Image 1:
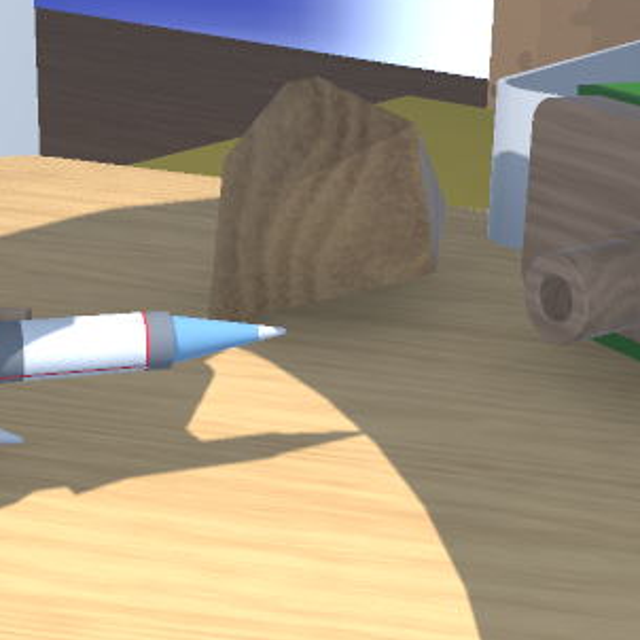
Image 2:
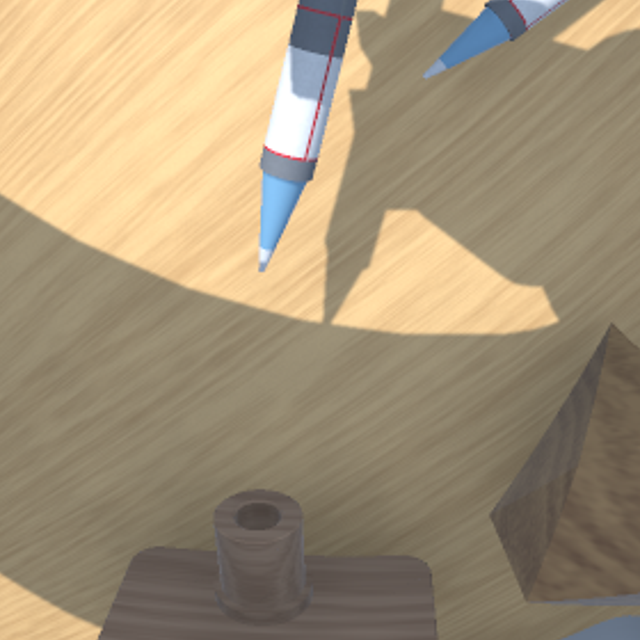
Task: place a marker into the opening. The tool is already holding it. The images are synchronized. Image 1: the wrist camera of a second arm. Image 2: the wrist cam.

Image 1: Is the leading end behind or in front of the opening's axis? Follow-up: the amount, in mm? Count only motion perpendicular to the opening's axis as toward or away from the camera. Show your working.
Image 1: leading end at [284, 330], opening at [554, 299]
Image 2: leading end at [261, 271], opening at [257, 514]
Let g be the gap along the axis, d the offset away from image 1's camera, and s the offset downward in image 1
s ≈ -5.4 mm
In image 1 it looks 53.9 mm out along the axis: 0.76 g + 0.65 d + 0.01 s = 53.9
In image 2 it looks 4.3 mm across the axis (right is positive): 0.97 d - 0.25 s = 4.3
Solving: g = 68.4 mm, d = 3.0 mm
Answer: 3.0 mm behind
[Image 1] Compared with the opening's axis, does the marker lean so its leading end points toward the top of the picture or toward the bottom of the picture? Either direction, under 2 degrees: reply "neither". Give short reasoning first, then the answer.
Leading end at [284, 330]
30 mm back along its center line: [123, 343]
If it were straight, that would be at [137, 360]
The difference has a component of 20.9 px toward the top of the picture
At about 5.37 px/mm, that's 20.9 / 5.37 = 3.9 mm
Its back end leans asin(3.9 / 30) = 7° that way, so its leading end points toward the bottom of the picture
Answer: Down
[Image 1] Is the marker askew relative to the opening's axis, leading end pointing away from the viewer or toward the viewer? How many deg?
14 degrees toward
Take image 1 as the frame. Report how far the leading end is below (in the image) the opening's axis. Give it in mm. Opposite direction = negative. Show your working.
Leading end at [284, 330], opening at [554, 299]
Gap along the axis ≈ 68.7 mm
Pushed straight in, it lands at [541, 279]
Its miss has a component of 22.4 px toward the top of the picture
Scale that way ≈ 4.16 px/mm
Offset = 22.4 / 4.16 = 5.4 mm
Answer: -5.4
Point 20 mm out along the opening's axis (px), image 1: [488, 313]
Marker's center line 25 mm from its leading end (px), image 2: [289, 158]
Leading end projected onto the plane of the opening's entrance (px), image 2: [276, 524]
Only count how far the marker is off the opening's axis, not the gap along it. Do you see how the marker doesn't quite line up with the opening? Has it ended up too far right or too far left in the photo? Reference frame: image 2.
It's ended up too far right.
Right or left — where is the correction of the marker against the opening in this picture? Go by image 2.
Left
